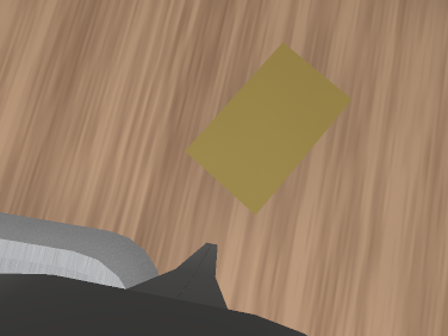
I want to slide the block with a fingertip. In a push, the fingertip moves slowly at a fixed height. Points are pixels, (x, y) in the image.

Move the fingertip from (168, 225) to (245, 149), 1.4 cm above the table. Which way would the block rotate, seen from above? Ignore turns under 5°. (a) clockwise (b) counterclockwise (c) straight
c
